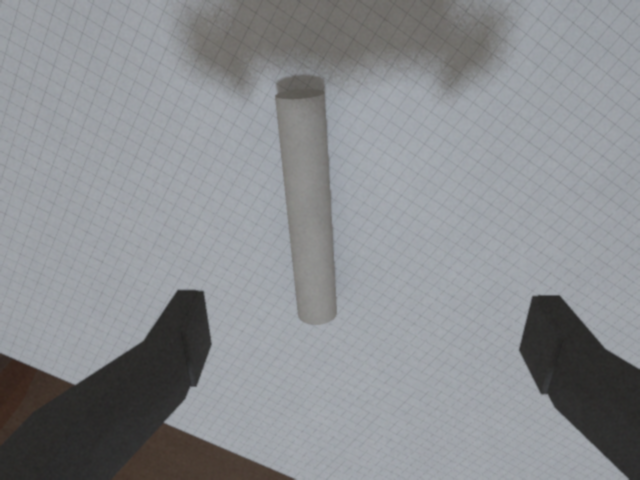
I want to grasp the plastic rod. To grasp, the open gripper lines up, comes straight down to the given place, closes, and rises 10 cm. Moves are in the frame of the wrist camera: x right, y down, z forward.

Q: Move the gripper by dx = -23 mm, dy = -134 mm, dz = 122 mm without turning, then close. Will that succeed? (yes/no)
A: no

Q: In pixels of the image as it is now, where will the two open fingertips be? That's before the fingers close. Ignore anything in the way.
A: (218, 62) and (396, 62)

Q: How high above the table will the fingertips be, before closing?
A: 16 mm

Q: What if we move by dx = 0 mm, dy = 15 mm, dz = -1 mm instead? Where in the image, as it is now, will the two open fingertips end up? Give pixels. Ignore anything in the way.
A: (207, 363) and (525, 369)

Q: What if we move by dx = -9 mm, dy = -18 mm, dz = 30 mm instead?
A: (203, 261) and (468, 264)

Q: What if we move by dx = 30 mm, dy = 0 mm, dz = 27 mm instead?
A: (299, 306) and (571, 310)

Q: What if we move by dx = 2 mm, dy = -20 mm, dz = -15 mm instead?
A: (202, 260) and (551, 264)

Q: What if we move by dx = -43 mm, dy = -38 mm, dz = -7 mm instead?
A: (72, 205) and (400, 208)

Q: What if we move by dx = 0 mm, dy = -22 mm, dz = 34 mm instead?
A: (227, 250) and (488, 253)

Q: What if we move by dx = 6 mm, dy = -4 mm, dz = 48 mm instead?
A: (247, 290) and (490, 293)

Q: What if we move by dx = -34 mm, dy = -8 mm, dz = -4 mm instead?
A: (103, 295) and (424, 299)
